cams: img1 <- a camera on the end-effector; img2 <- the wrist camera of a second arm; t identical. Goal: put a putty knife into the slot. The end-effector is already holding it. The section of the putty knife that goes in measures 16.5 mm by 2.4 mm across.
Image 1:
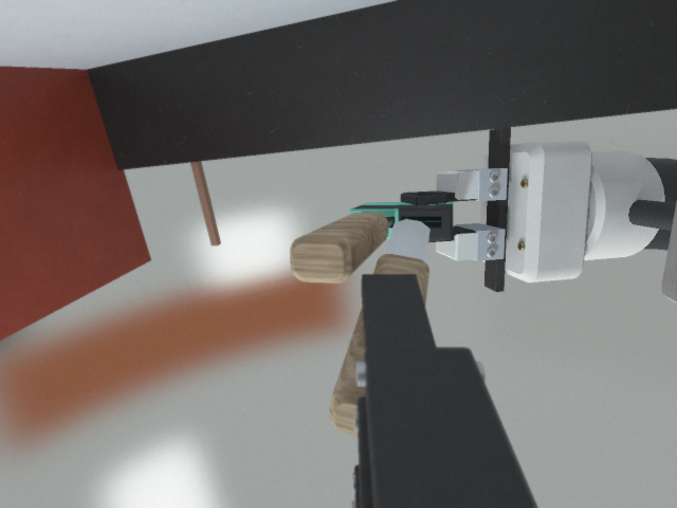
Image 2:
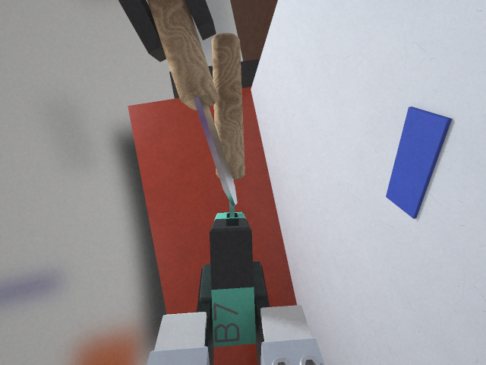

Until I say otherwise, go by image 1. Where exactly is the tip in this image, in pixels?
[413, 221]

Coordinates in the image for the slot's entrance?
[420, 222]

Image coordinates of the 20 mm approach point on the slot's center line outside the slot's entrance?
[416, 227]

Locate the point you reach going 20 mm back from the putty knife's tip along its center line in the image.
[409, 239]

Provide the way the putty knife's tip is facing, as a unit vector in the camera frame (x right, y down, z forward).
[0.24, -0.47, 0.85]

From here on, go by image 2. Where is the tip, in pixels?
[235, 204]

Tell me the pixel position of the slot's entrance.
[232, 221]

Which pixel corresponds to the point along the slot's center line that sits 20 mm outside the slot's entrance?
[231, 175]

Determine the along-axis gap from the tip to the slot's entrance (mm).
7.1

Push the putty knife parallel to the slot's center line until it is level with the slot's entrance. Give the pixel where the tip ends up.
[235, 220]

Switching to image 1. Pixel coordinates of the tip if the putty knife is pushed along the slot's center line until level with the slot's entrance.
[414, 219]

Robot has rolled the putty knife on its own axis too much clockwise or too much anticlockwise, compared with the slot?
clockwise

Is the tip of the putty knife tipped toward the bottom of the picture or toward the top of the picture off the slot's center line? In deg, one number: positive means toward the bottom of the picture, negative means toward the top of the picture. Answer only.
-16

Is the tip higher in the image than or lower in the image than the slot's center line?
Higher

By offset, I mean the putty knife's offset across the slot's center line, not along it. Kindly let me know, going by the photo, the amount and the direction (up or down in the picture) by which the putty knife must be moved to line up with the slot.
Down, 1.2 mm
